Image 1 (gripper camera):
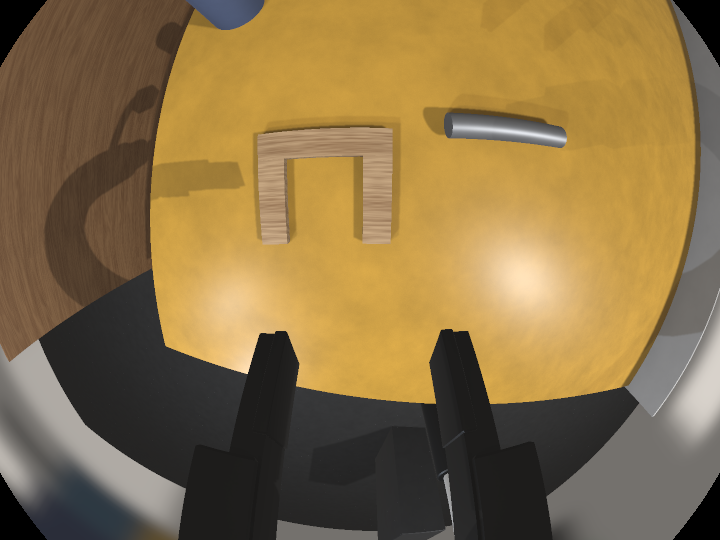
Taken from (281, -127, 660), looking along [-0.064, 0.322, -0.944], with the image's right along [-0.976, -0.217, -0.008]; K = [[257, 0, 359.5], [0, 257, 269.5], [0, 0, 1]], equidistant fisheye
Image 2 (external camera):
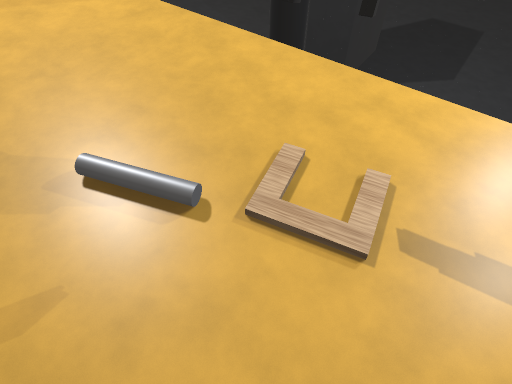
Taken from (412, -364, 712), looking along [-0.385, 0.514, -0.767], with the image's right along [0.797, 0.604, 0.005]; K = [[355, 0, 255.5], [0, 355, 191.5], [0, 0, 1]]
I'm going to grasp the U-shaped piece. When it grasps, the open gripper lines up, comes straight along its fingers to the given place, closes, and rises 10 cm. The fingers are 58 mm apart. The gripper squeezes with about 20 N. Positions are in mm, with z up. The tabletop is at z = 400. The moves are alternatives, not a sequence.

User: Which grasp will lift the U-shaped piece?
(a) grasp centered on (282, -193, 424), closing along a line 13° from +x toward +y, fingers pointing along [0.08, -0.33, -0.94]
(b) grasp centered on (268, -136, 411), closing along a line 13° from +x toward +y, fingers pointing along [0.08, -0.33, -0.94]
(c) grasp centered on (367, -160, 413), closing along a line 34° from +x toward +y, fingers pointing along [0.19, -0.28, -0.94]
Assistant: (b)

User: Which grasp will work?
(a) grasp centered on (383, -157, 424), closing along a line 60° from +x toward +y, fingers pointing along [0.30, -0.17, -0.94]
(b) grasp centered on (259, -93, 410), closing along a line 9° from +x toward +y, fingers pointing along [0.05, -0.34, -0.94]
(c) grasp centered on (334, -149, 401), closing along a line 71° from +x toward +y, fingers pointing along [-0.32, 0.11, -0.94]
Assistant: (b)

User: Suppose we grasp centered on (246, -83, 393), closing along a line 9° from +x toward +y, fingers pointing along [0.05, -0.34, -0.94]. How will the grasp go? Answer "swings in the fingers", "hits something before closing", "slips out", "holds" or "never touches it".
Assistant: hits something before closing
